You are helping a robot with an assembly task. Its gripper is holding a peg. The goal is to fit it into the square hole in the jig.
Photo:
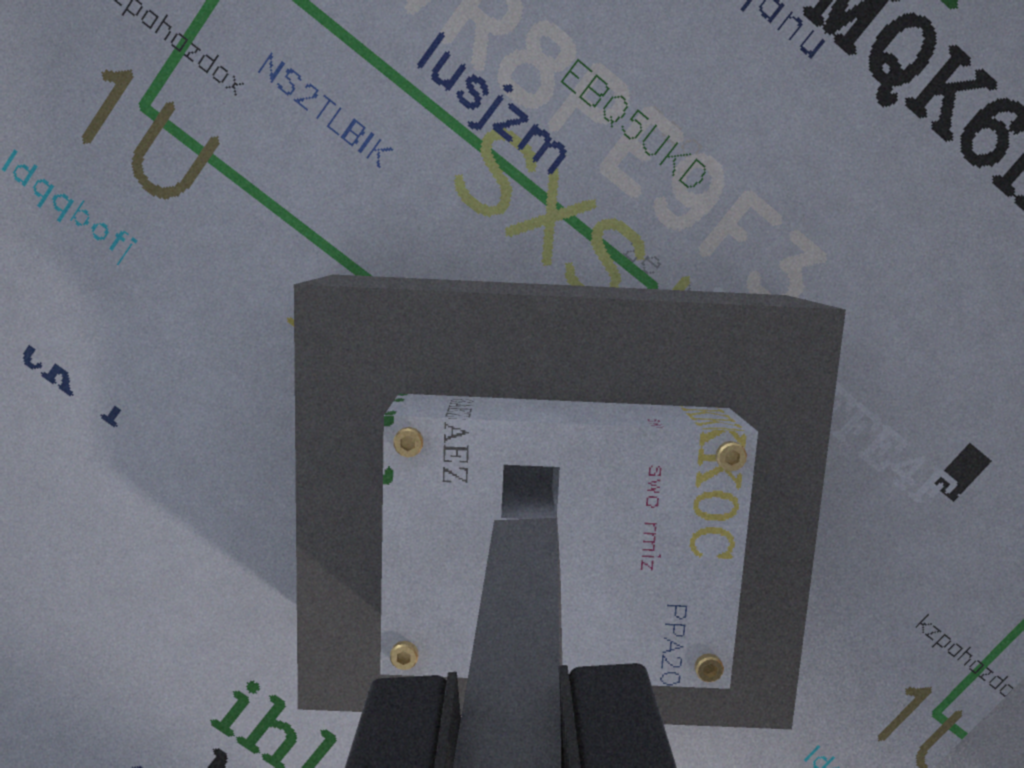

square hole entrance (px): (530, 492)
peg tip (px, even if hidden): (527, 546)
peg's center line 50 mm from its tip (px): (515, 731)
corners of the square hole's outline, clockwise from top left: (503, 464), (559, 466), (556, 520), (501, 518)
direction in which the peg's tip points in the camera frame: [0.05, -0.26, 0.96]
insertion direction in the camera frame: [0.00, -0.19, 0.98]
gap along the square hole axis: 26.3 mm
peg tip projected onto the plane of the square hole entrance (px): (525, 498)
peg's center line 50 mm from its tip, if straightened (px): (535, 707)
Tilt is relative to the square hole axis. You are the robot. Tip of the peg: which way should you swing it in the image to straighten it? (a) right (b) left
b
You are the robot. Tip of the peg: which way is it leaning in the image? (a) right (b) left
a
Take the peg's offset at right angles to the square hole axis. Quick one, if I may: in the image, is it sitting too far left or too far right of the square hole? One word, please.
left
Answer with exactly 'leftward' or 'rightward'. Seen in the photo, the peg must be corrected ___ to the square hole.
rightward
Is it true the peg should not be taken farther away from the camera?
Yes
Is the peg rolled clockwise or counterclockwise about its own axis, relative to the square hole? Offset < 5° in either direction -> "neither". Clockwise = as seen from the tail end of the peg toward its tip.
counterclockwise
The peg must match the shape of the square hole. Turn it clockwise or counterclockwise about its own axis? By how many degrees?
clockwise, 6.3°
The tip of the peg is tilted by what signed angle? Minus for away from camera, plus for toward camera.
+3.8°
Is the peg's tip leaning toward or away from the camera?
It's leaning toward the camera.
